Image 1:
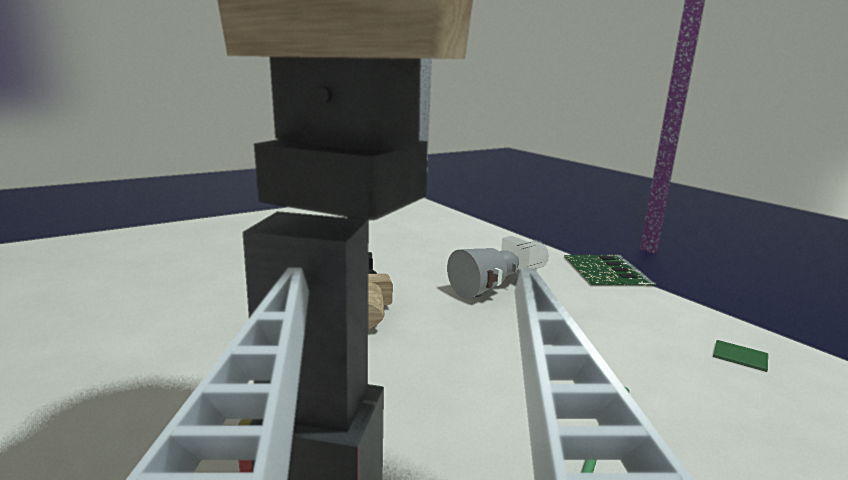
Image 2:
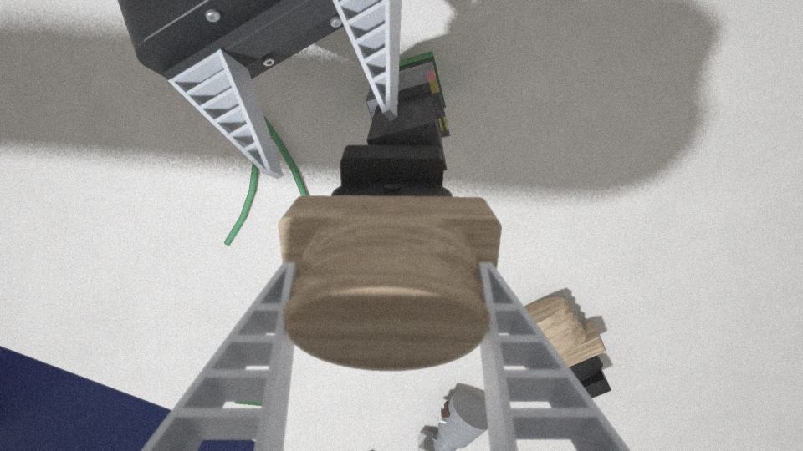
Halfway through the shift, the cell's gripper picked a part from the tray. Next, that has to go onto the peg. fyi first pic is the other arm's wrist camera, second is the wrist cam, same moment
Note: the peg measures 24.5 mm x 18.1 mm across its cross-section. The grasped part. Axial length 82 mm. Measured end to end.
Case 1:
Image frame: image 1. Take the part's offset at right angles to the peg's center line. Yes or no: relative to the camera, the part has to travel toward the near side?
Yes
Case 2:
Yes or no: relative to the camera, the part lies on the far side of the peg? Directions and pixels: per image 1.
Yes
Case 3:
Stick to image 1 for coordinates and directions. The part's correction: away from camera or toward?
Toward the camera.
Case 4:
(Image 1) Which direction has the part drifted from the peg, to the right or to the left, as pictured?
It has drifted to the right.
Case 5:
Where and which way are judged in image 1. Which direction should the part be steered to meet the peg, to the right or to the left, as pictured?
It should be steered to the left.
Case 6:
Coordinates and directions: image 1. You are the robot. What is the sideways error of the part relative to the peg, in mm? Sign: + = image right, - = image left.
+8.7 mm
